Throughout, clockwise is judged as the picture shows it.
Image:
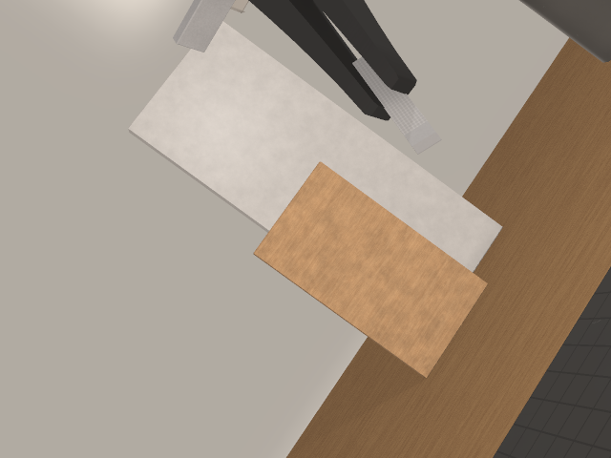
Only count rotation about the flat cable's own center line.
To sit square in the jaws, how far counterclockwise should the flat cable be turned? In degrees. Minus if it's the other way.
31

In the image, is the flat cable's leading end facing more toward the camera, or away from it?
toward

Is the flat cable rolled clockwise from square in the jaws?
yes
